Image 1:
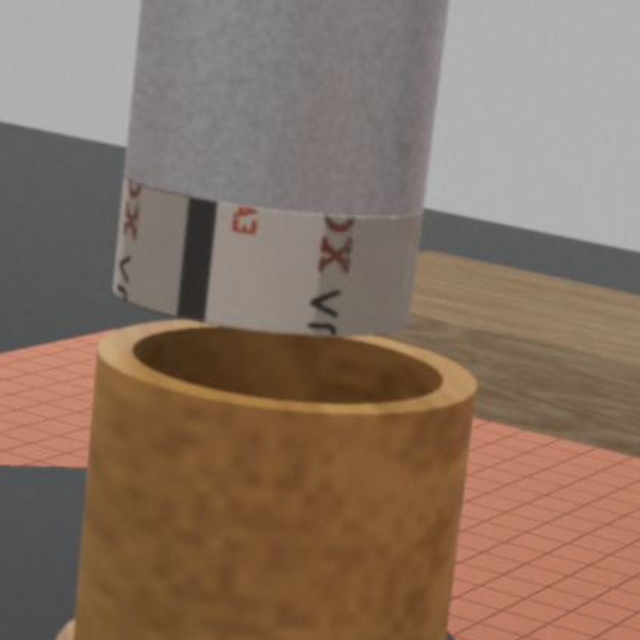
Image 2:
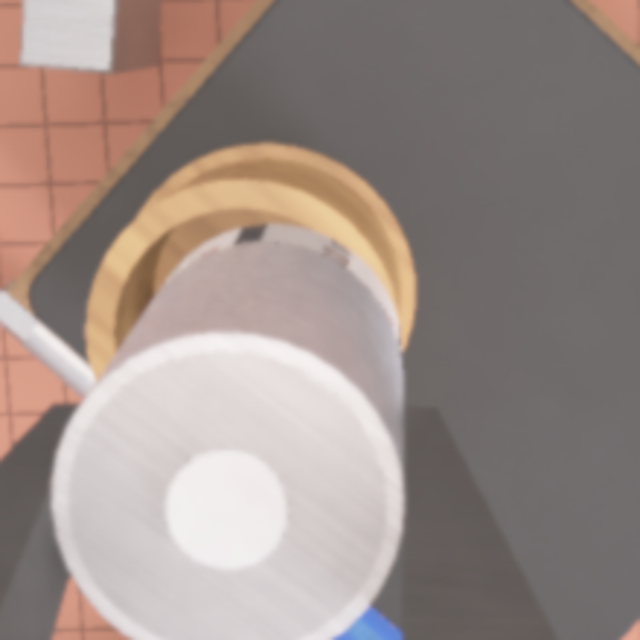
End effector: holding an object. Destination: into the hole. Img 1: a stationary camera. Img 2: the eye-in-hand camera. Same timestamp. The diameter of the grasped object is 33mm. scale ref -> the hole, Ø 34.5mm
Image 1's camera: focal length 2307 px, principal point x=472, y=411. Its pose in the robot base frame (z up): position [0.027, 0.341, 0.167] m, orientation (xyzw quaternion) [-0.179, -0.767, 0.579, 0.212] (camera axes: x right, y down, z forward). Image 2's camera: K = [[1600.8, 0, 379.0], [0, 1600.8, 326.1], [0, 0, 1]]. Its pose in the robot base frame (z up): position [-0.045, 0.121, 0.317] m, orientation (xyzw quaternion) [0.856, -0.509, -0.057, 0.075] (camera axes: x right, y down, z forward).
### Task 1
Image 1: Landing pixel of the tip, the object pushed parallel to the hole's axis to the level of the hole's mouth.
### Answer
x=256, y=353
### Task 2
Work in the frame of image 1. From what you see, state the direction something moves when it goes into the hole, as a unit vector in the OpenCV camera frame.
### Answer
[-0.12, 0.96, 0.24]
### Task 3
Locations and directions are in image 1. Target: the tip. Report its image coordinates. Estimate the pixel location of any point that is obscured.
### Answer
x=261, y=307
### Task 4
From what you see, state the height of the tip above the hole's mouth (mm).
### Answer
5 mm
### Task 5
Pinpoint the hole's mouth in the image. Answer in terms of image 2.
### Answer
x=242, y=336
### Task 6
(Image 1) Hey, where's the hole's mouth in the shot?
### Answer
x=288, y=363
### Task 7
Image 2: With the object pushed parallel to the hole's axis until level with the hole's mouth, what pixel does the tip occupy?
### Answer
x=278, y=340
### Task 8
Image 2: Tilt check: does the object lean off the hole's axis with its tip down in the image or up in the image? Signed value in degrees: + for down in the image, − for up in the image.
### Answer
-2
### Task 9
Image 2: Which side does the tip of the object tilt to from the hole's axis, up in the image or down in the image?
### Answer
Up
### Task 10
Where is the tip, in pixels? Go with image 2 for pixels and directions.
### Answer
x=274, y=348
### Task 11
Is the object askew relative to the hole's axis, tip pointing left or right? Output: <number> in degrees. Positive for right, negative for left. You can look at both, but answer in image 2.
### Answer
-1
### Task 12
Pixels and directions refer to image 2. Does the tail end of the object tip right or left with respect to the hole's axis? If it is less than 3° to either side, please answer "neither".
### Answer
neither
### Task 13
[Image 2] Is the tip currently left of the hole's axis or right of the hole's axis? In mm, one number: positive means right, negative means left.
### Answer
5
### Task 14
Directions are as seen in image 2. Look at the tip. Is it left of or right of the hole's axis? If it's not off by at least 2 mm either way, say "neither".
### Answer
Right
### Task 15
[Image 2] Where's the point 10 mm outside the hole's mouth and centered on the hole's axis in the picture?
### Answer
x=234, y=352
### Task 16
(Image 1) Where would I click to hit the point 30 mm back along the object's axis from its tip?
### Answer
x=291, y=36
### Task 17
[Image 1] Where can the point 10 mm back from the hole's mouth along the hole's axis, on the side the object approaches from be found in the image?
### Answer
x=297, y=274
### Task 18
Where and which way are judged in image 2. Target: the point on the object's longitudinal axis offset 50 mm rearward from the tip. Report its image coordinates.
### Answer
x=238, y=469
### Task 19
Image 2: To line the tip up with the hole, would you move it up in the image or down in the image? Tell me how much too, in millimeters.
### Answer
Up, 1 mm
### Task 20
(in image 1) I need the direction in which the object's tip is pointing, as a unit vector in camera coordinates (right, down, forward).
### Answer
[-0.13, 0.97, 0.20]
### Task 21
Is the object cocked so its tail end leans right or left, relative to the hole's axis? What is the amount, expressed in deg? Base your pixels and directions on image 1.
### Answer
Right, 1°
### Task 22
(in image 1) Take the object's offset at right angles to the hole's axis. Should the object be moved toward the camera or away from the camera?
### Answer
toward the camera
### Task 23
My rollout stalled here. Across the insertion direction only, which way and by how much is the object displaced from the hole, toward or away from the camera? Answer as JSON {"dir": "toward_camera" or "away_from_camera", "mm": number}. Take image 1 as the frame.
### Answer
{"dir": "away_from_camera", "mm": 3}
